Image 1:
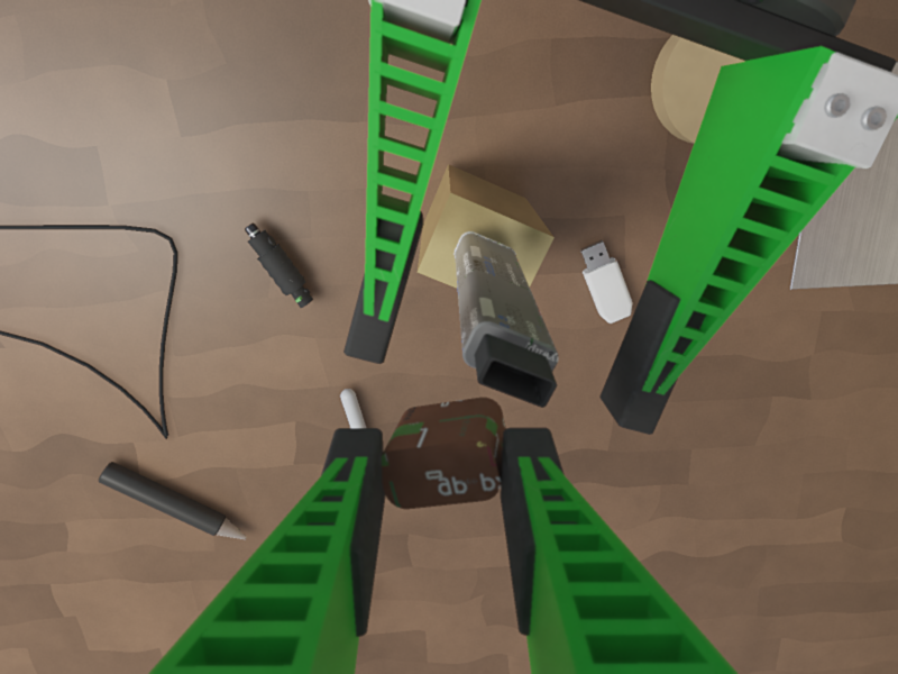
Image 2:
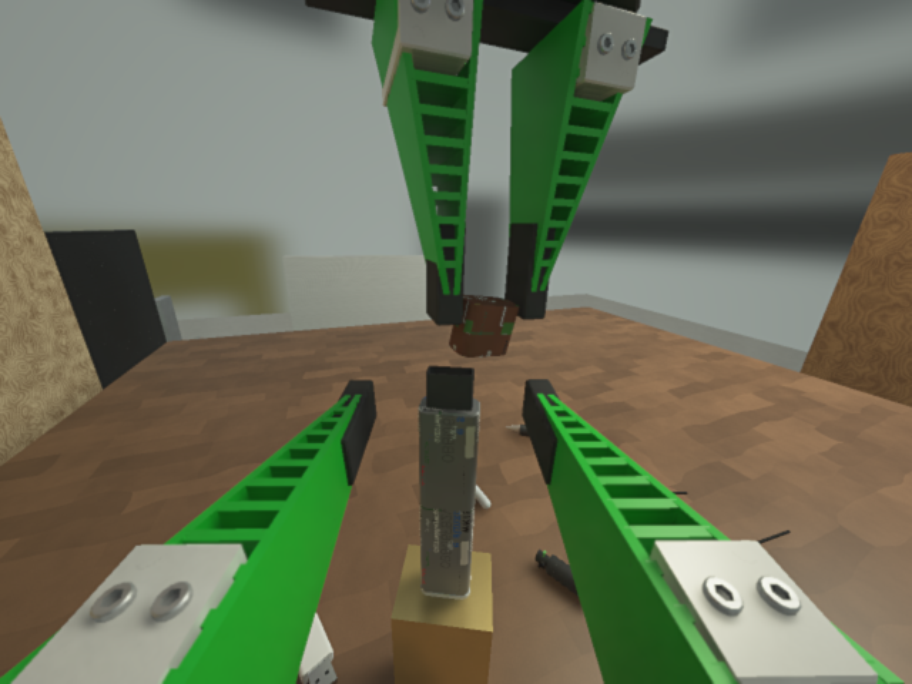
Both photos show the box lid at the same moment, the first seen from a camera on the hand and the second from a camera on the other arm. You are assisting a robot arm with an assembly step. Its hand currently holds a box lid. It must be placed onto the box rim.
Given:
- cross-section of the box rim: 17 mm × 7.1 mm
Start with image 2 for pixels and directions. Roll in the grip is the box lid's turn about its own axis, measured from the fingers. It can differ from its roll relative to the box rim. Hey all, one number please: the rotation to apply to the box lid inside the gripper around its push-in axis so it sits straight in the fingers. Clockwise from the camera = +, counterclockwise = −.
13°
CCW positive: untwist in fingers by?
-13°
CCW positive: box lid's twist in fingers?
+13°
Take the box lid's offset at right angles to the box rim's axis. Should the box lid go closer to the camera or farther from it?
Closer
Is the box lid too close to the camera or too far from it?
Too far
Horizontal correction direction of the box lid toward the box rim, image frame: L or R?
L
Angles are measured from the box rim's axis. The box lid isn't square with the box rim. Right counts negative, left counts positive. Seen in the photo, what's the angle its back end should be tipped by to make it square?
10°
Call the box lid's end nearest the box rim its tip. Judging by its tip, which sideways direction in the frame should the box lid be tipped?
Right
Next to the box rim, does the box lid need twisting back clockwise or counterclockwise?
clockwise
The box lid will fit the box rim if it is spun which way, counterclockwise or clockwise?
clockwise
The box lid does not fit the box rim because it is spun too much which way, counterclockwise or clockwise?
counterclockwise
